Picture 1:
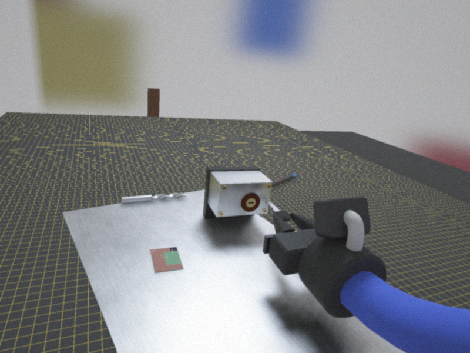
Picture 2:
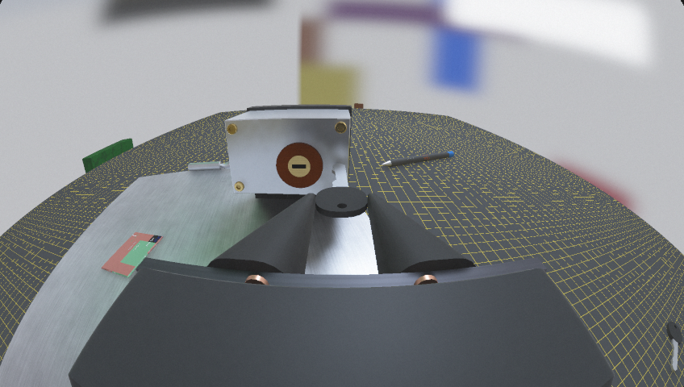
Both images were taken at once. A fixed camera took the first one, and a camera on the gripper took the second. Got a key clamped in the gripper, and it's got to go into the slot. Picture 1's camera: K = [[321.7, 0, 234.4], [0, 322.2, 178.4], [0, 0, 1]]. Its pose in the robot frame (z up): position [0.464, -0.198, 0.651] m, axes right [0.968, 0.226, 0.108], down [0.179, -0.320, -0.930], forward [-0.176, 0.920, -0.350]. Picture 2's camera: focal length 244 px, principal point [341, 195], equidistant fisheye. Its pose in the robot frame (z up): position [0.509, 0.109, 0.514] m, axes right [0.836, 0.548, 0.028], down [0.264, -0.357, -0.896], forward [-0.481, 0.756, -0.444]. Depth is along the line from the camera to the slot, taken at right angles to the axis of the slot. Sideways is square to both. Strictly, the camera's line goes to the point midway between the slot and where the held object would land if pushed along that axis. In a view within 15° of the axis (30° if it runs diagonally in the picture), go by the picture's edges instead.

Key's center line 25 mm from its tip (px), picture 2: [339, 182]
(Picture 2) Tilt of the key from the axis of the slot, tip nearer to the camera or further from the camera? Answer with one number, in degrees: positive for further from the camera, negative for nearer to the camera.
-1
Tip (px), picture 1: [266, 200]
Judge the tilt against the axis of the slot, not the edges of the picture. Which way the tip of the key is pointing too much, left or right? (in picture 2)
It points too much to the left.
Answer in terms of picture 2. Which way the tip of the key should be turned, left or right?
It should be turned to the right.
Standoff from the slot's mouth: 0 mm
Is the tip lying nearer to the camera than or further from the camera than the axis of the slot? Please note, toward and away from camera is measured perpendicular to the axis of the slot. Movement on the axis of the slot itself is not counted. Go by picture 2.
Nearer
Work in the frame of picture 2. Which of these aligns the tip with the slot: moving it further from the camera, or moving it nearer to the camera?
Further
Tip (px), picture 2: [338, 164]
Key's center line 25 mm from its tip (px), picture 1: [274, 209]
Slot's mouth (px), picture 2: [299, 166]
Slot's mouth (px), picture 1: [250, 202]
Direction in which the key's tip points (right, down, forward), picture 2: [-0.04, -0.47, 0.88]
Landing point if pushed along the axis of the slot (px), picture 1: [266, 200]
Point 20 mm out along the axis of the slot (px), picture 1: [256, 209]
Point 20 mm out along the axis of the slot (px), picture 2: [293, 179]
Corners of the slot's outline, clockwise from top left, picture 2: [292, 164], [306, 164], [306, 168], [292, 168]
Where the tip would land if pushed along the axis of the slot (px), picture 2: [338, 164]
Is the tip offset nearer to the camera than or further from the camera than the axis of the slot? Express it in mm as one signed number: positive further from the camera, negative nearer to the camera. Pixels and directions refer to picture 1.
16
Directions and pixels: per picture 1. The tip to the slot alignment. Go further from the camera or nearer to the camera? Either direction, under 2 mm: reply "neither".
Nearer
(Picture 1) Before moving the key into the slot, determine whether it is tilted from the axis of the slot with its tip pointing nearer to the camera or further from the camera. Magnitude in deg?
Nearer, 3°
